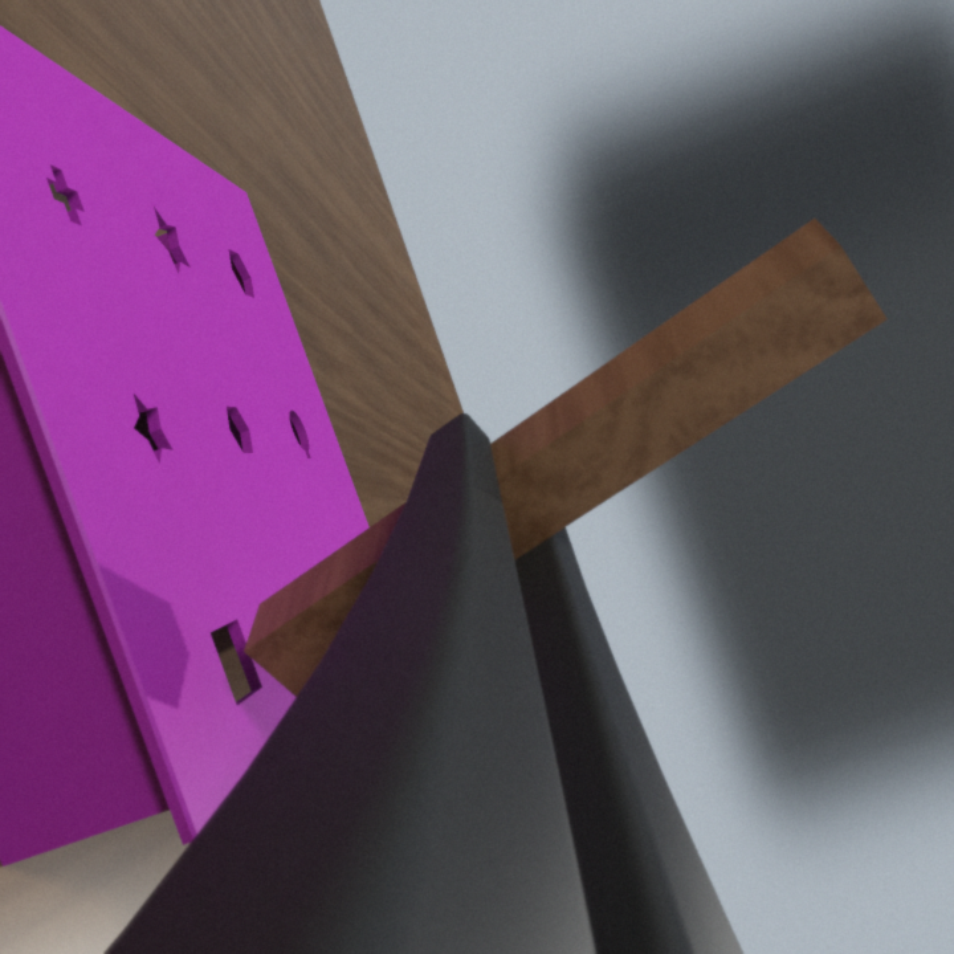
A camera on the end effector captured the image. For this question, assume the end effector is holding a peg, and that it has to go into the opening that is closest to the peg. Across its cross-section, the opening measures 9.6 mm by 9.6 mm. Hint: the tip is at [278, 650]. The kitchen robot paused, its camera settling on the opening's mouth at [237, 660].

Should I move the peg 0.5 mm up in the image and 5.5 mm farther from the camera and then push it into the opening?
Not yet. Swing the peg's back end 12 degrees down in the image and 13 degrees farther from the camera, pivoting on its tip. Twist it 27 degrees clockwise, as seen from its back end. Then make that move, and slide it straight in.
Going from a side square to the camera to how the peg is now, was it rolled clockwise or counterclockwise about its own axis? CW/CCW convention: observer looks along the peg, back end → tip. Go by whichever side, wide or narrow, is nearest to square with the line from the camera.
counterclockwise
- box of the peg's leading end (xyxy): [243, 603, 310, 699]
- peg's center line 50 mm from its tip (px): [615, 425]
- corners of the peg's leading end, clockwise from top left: [259, 603], [310, 650], [298, 699], [243, 651]
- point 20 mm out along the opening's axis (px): [381, 609]
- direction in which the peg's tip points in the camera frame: [-0.79, 0.53, 0.31]
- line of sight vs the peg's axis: 57 degrees
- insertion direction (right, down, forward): [-0.93, 0.34, 0.11]
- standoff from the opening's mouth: 7.7 mm
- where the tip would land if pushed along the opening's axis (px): [221, 671]
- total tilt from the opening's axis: 18 degrees
